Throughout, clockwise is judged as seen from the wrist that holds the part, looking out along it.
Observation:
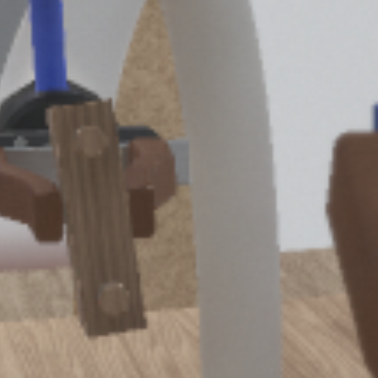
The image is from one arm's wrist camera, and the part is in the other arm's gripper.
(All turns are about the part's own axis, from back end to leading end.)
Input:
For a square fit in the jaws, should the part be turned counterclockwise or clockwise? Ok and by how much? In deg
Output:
6° counterclockwise
